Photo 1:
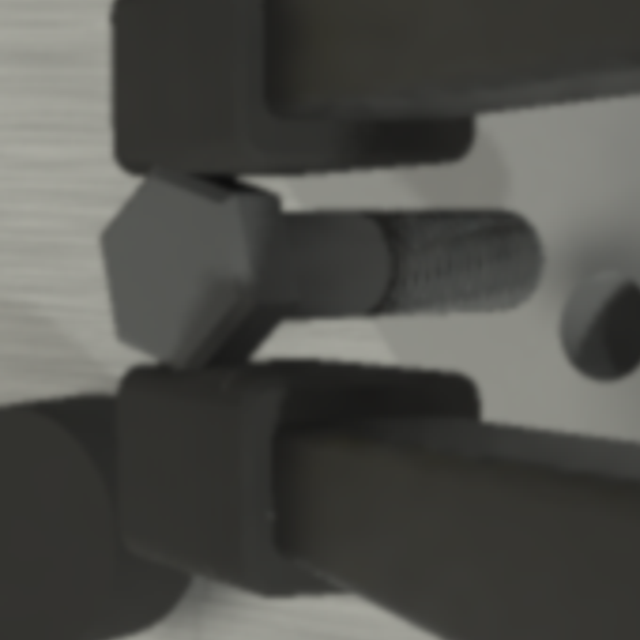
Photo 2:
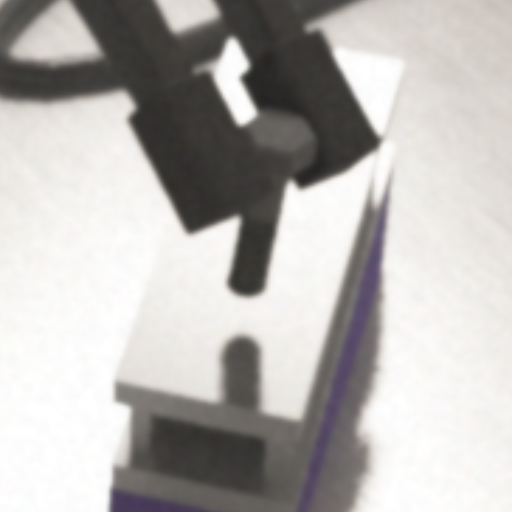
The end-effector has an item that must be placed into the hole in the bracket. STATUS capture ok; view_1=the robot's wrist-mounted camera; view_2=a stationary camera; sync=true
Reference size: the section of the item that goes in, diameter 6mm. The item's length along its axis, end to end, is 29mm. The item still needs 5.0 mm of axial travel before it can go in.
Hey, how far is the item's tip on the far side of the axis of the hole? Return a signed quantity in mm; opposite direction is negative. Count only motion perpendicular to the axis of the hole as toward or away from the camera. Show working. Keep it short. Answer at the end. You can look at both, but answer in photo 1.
Photo 1: tip at (504,259), hole at (606,327)
Photo 2: tip at (246,285), hole at (246,283)
Let g be the gap along the axis, d the offset away from photo 1's camera, and s the offset downward in photo 1
s ≈ -2.9 mm
In photo 1 it looks 6.3 mm out along the axis: 0.5 g + 0.86 d + 0.02 s = 6.3
In photo 2 it looks -0.3 mm out along the axis: 0.7 g - 0.6 d + 0.38 s = -0.3
Solving: g = 5.0 mm, d = 4.5 mm
Final answer: 4.5
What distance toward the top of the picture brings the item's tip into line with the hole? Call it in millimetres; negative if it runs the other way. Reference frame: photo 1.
-2.9
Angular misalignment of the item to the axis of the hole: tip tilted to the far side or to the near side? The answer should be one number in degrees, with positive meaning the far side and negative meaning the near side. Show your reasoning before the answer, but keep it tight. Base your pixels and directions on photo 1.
If it were straight, the item would be seen about 33° from end-on
It's seen about 34° from end-on
Its rear end leans 34 - 33 = 1° to the far side, so its tip points to the near side
Final answer: -1
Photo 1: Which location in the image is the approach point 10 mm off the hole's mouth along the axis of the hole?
(515,313)
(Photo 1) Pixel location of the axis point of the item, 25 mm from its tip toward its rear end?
(223,267)
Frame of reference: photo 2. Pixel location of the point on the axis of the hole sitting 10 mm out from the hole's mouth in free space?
(249,234)
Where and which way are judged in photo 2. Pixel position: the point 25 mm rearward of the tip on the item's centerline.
(274,153)
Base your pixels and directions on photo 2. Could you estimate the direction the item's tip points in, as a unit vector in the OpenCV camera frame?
[-0.06, 0.80, 0.60]
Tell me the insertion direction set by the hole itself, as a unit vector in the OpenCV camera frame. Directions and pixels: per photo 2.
[0.06, 0.78, 0.62]
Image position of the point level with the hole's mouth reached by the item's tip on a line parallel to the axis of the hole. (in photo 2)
(244,309)
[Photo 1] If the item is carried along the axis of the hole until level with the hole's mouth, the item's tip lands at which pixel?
(549,267)
